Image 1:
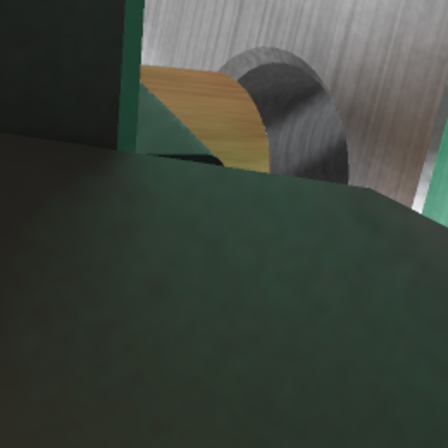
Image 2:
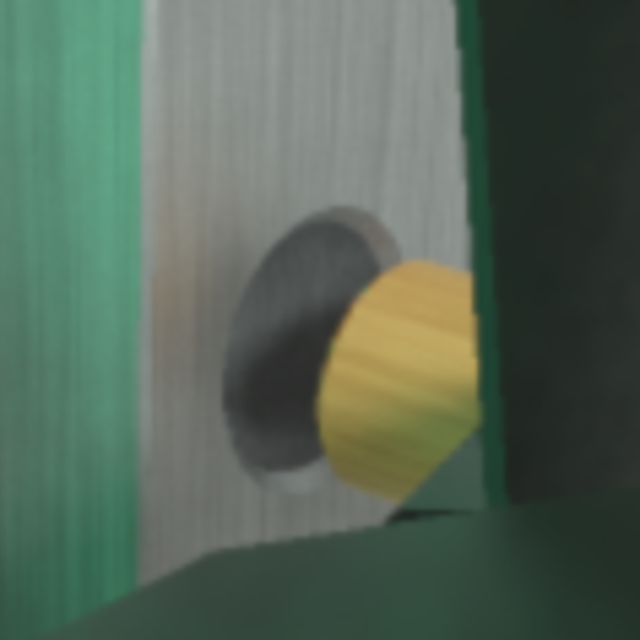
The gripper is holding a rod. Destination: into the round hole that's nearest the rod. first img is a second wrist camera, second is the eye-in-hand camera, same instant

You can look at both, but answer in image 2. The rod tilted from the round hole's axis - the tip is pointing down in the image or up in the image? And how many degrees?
up, 2°
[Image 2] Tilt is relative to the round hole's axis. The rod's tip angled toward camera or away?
toward
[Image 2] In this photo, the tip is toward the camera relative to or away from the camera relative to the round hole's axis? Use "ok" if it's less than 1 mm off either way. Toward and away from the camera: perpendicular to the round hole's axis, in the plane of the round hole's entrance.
ok
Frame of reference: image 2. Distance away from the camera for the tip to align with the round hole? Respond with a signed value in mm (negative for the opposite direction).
0
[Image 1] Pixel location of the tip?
(211, 171)
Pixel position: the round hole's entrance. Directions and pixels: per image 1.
(260, 170)
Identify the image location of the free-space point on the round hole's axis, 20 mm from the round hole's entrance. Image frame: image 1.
(134, 170)
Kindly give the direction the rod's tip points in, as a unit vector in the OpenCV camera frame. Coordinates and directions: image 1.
[0.91, 0.06, 0.41]
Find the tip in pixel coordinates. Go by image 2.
(384, 371)
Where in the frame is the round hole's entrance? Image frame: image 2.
(324, 352)
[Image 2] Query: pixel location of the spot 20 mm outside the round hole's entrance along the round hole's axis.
(478, 396)
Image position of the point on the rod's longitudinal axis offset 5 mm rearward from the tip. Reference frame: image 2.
(422, 385)
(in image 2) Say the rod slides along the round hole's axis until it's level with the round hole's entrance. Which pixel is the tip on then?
(320, 353)
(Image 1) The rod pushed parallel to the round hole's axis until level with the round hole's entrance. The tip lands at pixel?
(263, 171)
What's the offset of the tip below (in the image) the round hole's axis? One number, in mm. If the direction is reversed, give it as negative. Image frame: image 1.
0
